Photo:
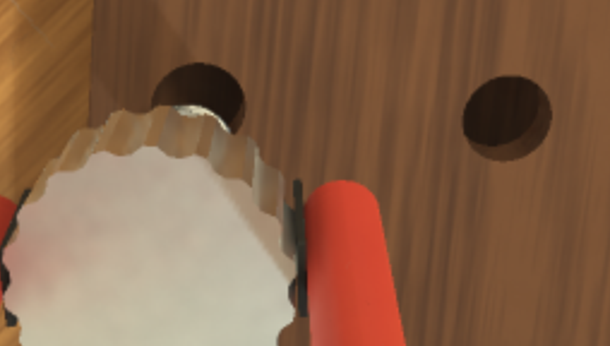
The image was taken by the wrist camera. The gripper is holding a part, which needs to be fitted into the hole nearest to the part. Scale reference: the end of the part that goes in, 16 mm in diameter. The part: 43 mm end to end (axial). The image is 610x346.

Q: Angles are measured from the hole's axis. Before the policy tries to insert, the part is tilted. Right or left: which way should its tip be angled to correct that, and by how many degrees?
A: Left, 7 degrees

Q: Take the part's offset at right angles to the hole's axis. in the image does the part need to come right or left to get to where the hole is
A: right

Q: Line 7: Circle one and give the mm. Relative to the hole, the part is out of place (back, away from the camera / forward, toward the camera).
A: Back, away from the camera, 3.9 mm

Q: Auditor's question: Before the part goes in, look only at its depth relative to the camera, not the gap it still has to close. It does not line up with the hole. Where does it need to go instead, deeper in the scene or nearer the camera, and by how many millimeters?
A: Nearer the camera, 3.9 mm

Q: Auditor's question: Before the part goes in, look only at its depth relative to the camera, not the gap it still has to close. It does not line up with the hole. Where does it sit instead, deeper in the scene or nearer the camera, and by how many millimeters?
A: Deeper in the scene, 3.9 mm
